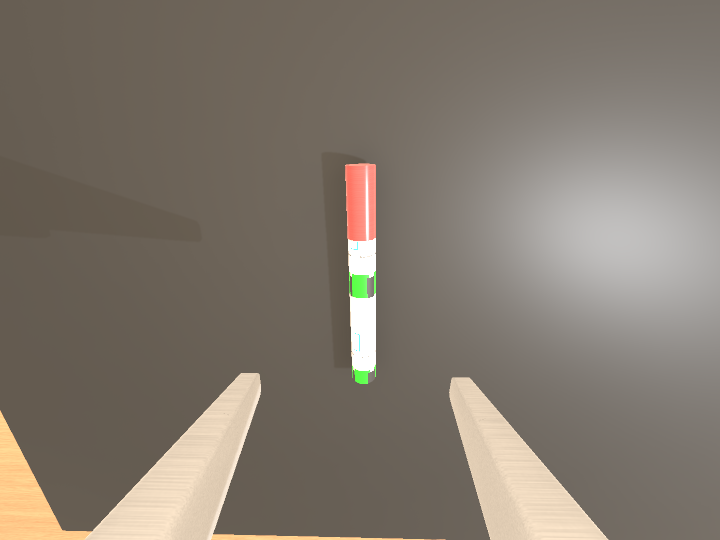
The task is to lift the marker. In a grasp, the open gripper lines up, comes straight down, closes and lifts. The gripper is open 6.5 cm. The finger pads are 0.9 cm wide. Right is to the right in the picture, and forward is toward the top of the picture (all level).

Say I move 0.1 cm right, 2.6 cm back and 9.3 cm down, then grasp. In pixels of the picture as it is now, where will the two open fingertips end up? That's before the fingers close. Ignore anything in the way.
[309, 312] and [410, 314]

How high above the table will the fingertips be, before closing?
0.7 cm

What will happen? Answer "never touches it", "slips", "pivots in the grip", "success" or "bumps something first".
success
